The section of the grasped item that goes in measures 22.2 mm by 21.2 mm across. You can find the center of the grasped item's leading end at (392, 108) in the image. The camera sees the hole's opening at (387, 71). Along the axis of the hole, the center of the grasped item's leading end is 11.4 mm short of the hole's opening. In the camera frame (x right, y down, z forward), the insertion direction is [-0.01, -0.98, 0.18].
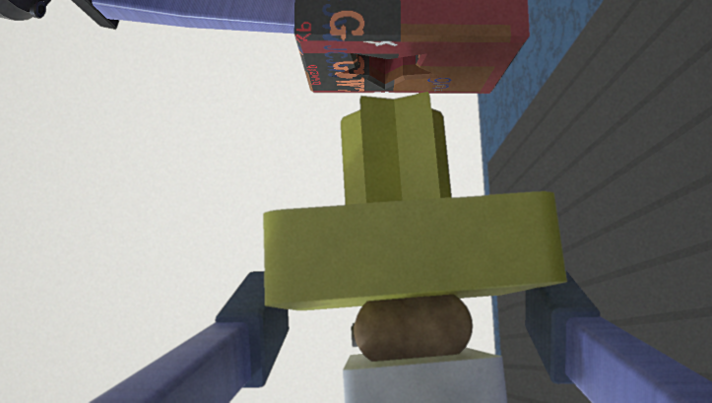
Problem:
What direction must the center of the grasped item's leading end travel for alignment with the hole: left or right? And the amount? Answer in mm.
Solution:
left, 1.1 mm
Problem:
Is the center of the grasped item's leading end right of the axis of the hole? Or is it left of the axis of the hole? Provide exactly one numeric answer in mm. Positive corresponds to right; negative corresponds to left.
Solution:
1.1
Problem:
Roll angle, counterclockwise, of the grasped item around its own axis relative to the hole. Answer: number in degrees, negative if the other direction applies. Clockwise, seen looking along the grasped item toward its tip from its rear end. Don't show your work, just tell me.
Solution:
0
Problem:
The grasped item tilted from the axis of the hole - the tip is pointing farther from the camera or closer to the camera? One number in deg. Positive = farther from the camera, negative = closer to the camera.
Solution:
4
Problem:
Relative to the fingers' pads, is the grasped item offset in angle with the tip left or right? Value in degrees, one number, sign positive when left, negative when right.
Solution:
4
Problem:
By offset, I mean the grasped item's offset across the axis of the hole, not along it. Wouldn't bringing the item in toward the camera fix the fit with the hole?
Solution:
No
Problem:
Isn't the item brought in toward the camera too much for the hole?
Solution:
Yes
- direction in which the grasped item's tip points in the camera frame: [-0.08, -0.97, 0.24]
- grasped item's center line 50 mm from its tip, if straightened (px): (395, 358)
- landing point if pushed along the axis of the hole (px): (392, 56)
